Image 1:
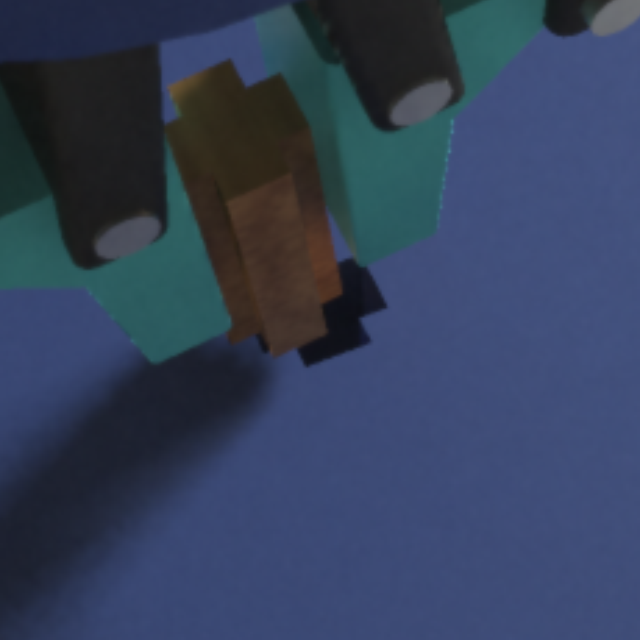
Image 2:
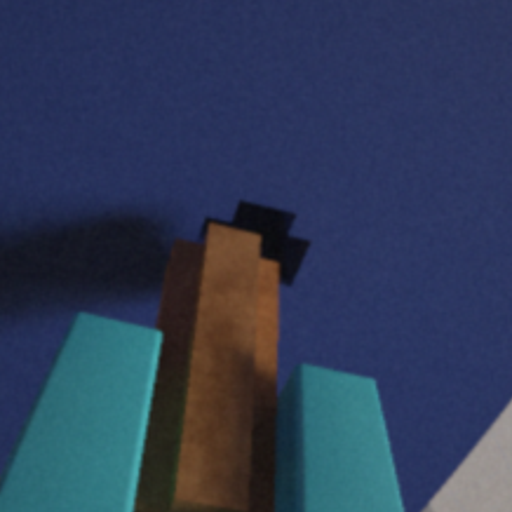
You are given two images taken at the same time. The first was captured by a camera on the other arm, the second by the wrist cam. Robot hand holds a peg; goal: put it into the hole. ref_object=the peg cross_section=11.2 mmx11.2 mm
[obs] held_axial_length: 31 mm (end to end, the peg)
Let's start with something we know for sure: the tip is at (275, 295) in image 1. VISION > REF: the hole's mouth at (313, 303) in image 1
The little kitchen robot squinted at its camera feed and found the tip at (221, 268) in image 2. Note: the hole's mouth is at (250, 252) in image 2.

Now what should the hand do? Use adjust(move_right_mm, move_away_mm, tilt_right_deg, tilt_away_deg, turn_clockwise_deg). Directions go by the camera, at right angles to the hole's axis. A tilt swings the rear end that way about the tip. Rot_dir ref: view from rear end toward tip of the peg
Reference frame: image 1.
adjust(3.4, 1.3, 3, 9, 2)
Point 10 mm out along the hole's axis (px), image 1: (307, 241)
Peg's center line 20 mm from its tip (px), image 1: (247, 196)
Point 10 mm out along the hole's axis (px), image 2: (260, 308)
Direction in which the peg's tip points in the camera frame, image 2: [0.05, -0.70, 0.71]
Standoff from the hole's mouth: 3.9 mm
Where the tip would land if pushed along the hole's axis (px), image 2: (218, 248)
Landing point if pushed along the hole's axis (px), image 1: (277, 318)
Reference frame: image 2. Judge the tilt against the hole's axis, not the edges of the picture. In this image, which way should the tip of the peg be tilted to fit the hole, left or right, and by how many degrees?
Left, 9 degrees
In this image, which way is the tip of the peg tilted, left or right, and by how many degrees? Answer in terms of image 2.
Right, 9 degrees
